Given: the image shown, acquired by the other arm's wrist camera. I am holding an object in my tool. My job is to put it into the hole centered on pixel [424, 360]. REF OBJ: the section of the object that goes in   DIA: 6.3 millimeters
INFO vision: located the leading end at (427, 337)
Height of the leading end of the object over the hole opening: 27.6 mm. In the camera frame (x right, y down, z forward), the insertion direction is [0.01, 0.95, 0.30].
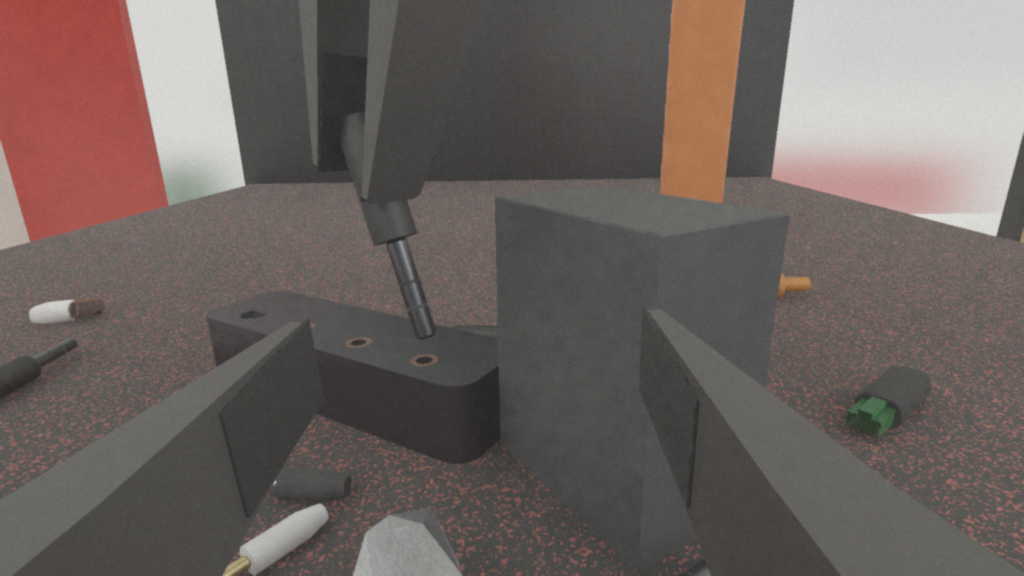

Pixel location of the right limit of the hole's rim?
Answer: (432, 359)
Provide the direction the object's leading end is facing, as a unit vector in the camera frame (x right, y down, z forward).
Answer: [0.29, 0.95, 0.09]
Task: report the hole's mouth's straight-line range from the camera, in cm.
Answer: 21.4 cm
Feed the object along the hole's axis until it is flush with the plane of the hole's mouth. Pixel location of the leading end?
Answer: (432, 420)
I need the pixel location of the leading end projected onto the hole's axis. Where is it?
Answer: (419, 292)
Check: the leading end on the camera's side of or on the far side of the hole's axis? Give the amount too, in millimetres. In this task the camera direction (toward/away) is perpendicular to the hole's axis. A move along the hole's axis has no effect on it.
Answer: 44.3 mm to the camera's side
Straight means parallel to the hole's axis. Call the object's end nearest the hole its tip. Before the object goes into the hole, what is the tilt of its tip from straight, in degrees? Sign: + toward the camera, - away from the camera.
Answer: +15°
